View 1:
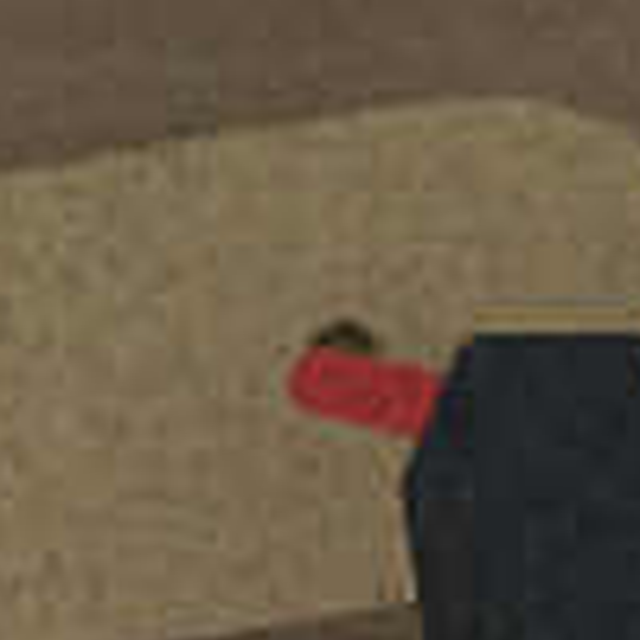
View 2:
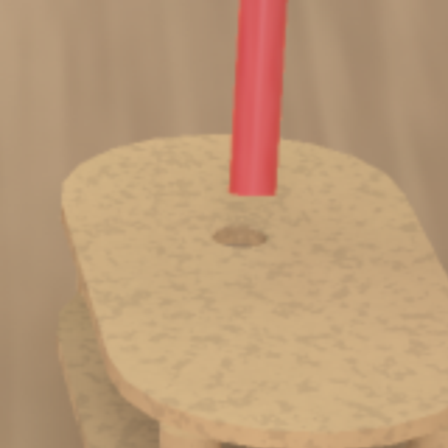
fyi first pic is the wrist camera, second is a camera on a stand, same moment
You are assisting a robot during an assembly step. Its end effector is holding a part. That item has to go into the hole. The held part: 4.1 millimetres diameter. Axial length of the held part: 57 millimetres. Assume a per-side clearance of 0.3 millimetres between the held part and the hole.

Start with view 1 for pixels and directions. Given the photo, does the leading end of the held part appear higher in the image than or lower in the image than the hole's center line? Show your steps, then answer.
Tip at (318, 380), hole at (345, 357)
Gap along the axis ≈ 5.2 mm
Pushed straight in, it lands at (299, 371)
Its miss has a component of 13.5 px down in the image
Scale that way ≈ 15.73 px/mm
Offset = 13.5 / 15.73 = 0.9 mm
Answer: Lower
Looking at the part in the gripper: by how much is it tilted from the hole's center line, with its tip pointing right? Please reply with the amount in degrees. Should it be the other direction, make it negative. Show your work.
Tip at (318, 380)
10 mm back along its center line: (407, 400)
If it were straight, that would be at (359, 401)
The difference has a component of 50.3 px right
At about 17.58 px/mm, that's 50.3 / 17.58 = 2.9 mm
Its tail end leans asin(2.9 / 10) = 17° that way, so its tip points left
Answer: -17
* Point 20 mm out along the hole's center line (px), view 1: (433, 396)
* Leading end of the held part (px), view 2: (252, 193)
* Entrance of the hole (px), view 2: (239, 236)
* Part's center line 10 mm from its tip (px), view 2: (259, 77)
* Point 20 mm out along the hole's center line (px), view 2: (251, 19)
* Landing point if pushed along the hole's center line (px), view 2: (249, 249)
